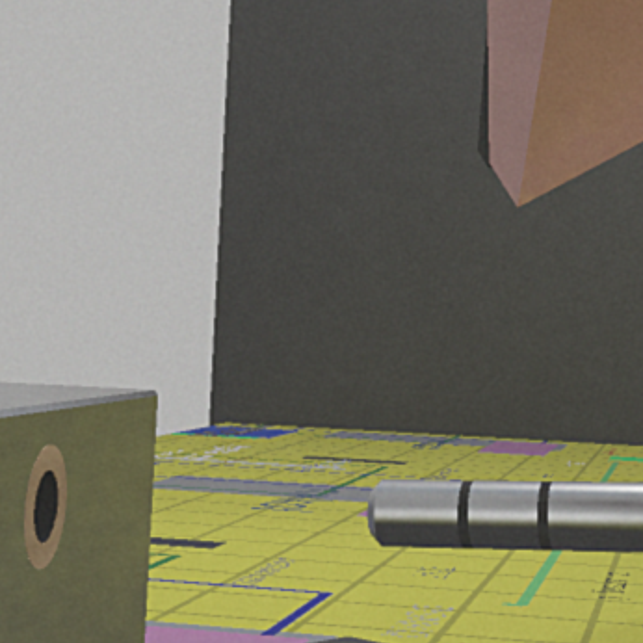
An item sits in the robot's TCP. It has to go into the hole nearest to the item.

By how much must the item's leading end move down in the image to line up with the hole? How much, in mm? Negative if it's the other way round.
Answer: 1.3
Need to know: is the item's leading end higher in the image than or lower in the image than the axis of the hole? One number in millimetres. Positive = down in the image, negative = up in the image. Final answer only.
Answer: -1.3
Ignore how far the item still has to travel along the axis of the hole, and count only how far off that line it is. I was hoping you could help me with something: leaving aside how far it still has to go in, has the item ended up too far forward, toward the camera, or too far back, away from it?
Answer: back
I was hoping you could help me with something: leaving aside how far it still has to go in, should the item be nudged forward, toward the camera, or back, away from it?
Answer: forward
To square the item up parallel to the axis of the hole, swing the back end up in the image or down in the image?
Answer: Down
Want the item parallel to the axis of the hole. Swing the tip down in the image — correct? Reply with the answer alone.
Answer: No
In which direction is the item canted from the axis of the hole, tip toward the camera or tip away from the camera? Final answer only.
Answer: Away
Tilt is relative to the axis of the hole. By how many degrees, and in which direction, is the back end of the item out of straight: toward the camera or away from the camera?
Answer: 8°, toward the camera
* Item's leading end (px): [373, 512]
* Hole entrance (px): [45, 506]
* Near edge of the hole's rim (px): [33, 505]
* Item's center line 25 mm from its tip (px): [635, 517]
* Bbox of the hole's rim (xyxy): [33, 469, 58, 543]
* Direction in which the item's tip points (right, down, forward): [-0.96, 0.05, 0.29]
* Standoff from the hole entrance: 31.3 mm
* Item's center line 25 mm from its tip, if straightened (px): [637, 529]
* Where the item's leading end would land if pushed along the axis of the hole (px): [61, 493]
